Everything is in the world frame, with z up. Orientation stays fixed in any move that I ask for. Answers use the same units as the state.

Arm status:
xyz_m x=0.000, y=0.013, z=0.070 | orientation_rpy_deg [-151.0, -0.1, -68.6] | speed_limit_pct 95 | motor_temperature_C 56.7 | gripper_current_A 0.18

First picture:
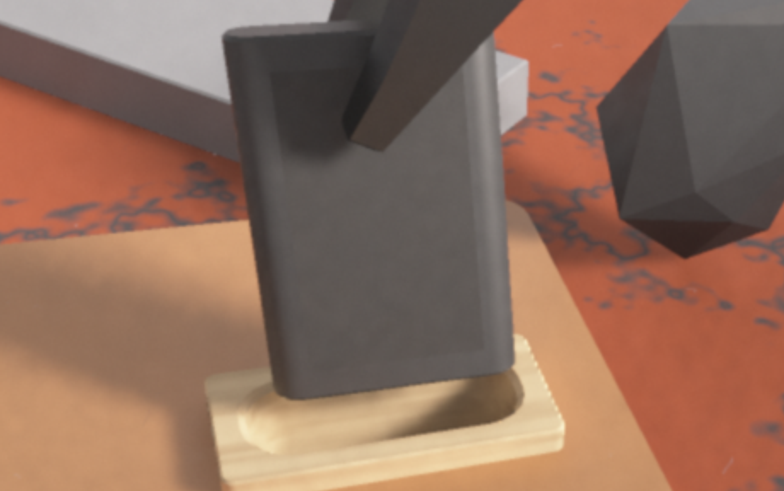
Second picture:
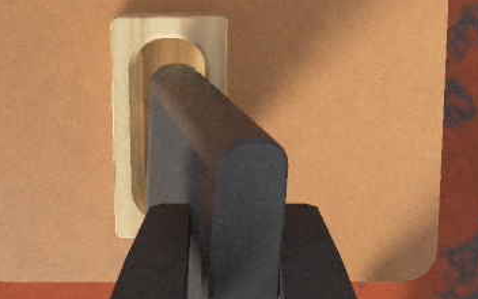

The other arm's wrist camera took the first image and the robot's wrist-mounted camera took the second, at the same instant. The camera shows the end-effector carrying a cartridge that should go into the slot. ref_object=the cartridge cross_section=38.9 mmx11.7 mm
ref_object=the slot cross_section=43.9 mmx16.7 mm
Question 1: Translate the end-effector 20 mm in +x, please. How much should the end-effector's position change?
x=0.020, y=0.000, z=0.000
